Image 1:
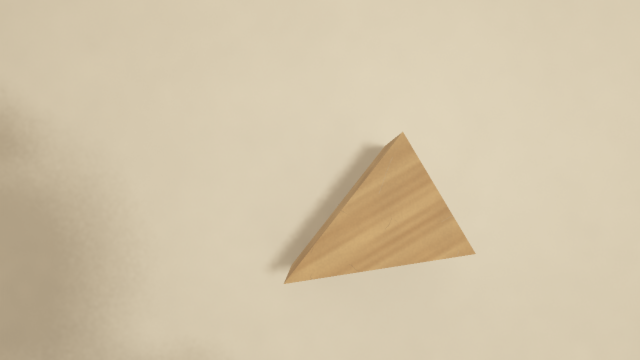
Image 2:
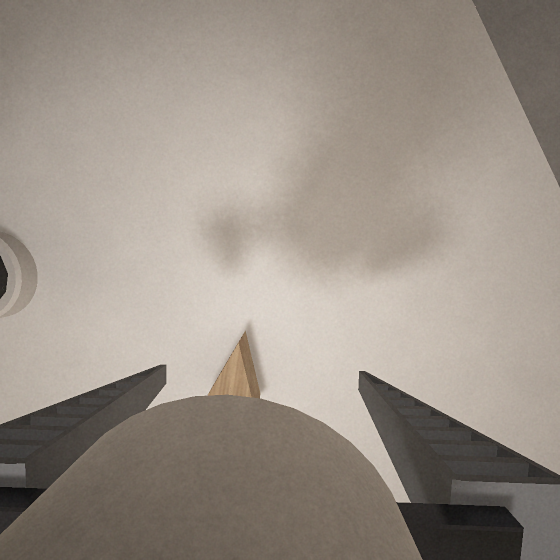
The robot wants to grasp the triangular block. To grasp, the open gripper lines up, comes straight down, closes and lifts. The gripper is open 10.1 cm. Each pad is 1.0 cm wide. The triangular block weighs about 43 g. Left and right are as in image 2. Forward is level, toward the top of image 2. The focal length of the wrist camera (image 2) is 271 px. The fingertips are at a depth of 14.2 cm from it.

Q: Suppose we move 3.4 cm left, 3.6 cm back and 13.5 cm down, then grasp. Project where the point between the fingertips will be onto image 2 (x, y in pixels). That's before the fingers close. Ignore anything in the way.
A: [240, 353]

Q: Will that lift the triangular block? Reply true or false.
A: true
